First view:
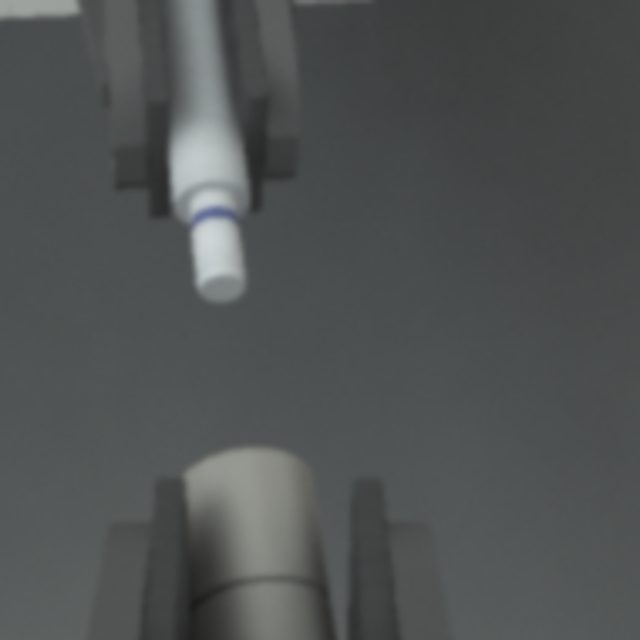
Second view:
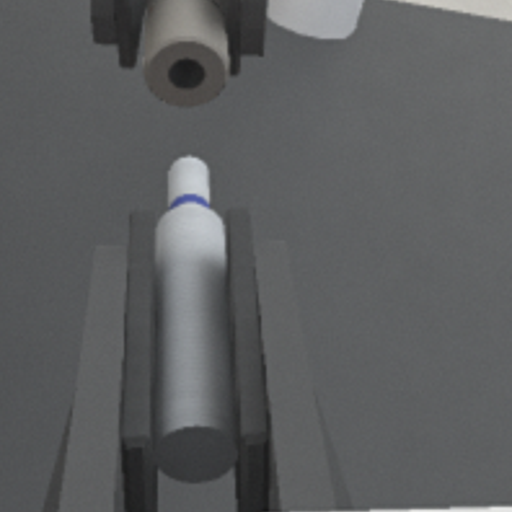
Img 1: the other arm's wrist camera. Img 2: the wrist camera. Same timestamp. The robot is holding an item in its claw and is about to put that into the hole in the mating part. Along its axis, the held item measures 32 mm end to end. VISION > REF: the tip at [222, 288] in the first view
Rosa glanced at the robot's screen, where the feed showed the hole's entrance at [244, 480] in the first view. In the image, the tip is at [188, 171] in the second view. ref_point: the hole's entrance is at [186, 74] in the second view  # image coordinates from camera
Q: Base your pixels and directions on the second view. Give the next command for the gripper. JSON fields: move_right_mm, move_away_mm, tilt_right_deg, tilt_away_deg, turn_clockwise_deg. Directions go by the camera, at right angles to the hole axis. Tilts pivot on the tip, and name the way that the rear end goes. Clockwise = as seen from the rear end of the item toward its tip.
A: {"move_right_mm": 0.0, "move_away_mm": 0.0, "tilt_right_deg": 0, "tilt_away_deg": 0, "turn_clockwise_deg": 0}
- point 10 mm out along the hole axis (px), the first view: [230, 358]
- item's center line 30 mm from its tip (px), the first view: [190, 19]
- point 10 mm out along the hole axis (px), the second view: [187, 130]
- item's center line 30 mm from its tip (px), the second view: [195, 435]
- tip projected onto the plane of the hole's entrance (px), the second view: [186, 74]
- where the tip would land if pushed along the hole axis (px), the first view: [244, 480]
